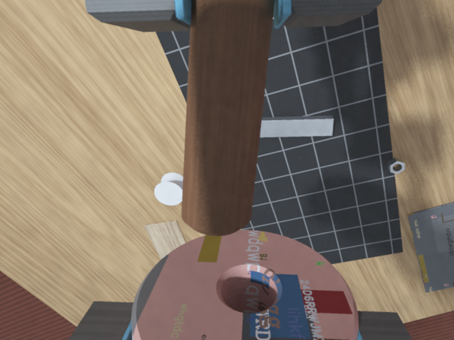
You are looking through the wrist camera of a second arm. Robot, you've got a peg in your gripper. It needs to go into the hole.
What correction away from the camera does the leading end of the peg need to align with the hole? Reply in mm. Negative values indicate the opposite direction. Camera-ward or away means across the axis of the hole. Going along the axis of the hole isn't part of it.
14.5

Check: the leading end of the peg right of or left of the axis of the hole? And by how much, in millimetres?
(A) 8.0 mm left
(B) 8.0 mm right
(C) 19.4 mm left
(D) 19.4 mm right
A

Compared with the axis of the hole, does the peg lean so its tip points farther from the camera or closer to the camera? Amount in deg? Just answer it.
0°

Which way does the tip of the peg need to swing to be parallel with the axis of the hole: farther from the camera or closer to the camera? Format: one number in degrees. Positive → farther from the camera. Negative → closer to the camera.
0

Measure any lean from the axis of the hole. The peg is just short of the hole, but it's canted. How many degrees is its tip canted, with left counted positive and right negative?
+4°

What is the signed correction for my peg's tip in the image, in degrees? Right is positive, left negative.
4°

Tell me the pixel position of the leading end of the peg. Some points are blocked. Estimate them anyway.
(216, 221)

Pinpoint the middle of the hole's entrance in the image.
(249, 286)

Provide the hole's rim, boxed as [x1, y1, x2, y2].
[220, 267, 277, 309]

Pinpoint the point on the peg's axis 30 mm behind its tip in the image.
(228, 67)

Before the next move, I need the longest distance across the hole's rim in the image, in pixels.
57 px

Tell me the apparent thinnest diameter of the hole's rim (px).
42 px

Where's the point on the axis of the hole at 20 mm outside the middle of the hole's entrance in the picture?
(251, 219)

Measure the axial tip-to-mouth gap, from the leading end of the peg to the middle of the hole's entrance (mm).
27.6 mm

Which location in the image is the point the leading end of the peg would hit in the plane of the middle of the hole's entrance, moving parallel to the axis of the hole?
(215, 334)

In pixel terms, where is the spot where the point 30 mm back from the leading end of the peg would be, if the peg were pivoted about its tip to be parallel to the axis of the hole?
(217, 66)

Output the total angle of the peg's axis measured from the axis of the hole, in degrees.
4°
